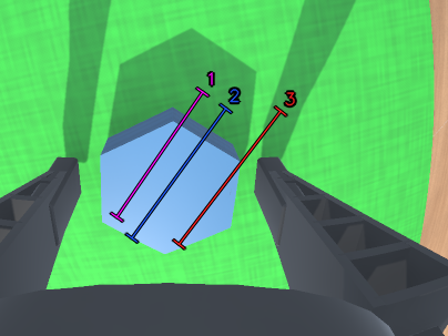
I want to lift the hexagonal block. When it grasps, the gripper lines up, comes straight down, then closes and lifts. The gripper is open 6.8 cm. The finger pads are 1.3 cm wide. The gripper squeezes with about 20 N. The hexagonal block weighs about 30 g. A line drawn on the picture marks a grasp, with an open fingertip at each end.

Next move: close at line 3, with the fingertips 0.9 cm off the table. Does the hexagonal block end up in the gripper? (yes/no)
no
